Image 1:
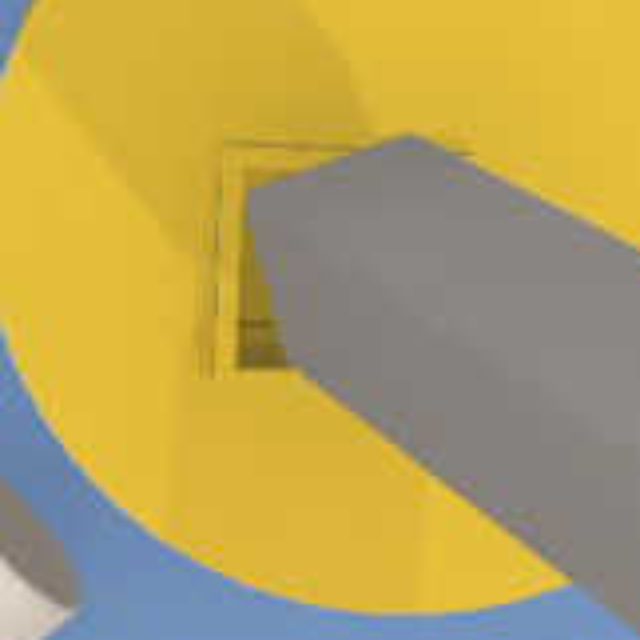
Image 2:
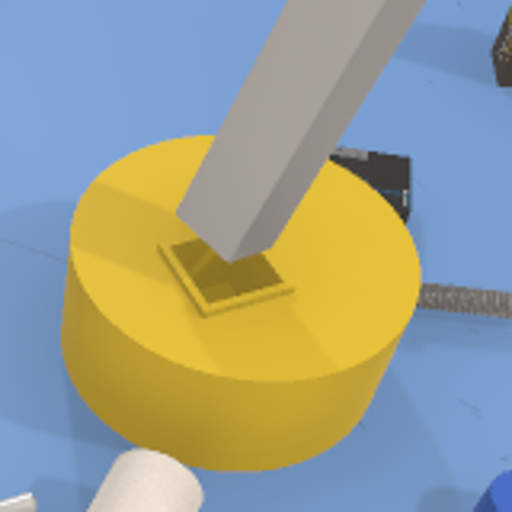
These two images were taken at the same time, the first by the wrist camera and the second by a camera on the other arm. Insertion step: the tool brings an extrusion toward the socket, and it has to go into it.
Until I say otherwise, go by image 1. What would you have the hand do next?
Tilt the extrusion's rear end 18.0° left and 2.3° toward the top of the picture, pivoting on its tip. Turn it 17.9° clockwise, as seen from its rear end. Shift the extrusion 0.7 mm left and 4.3 mm toward the bottom of the picture. Then guide it straight in.
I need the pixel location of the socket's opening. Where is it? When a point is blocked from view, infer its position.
(344, 272)
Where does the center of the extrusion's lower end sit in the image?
(354, 250)
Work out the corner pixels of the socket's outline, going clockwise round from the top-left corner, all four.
(242, 167), (453, 176), (442, 372), (235, 369)
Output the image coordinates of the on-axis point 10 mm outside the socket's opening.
(351, 296)
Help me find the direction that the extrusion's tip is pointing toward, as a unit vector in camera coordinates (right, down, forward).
[-0.56, -0.26, 0.79]
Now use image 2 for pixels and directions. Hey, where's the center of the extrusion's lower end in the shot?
(224, 229)
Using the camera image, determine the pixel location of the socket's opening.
(225, 264)
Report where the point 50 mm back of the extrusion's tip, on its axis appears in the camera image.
(328, 48)
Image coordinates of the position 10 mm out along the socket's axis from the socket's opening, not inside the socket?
(233, 234)
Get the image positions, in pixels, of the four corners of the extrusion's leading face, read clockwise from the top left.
(173, 212), (220, 198), (274, 247), (228, 263)
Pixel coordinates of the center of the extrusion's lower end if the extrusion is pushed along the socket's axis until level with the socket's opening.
(218, 252)
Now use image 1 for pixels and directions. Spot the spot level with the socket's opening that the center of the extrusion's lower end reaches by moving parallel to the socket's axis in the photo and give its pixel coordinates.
(348, 232)
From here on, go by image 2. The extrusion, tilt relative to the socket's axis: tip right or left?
left
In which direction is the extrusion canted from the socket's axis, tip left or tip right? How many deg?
left, 14.5°
